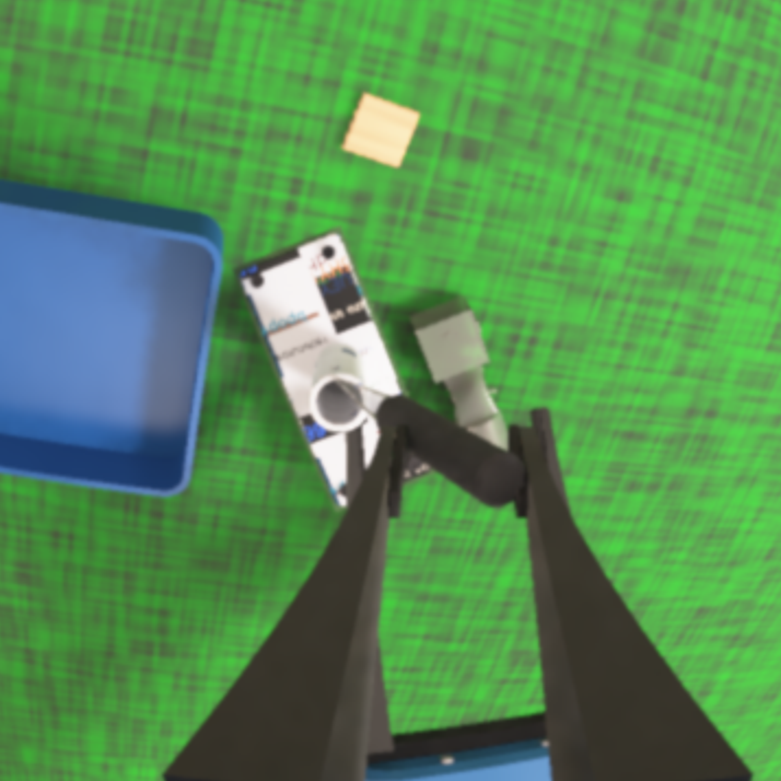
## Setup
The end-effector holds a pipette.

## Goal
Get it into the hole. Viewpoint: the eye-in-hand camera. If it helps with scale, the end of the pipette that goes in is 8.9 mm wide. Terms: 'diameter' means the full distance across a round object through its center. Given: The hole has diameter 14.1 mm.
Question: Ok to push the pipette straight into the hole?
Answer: No. Tilt the pipette's tail end 18 degrees left, pivoting on its tip. Move the pipette 7.2 mm down in the image. Then push it straight in.

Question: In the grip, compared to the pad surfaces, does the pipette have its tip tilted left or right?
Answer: left
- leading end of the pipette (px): [338, 379]
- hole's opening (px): [339, 402]
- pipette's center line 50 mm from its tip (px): [403, 421]

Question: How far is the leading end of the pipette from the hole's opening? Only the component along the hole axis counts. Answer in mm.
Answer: Hard to tell when looking along the axis: about 0 to 20 mm. A side view would help.
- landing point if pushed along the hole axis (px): [338, 378]
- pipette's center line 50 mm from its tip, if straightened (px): [337, 422]
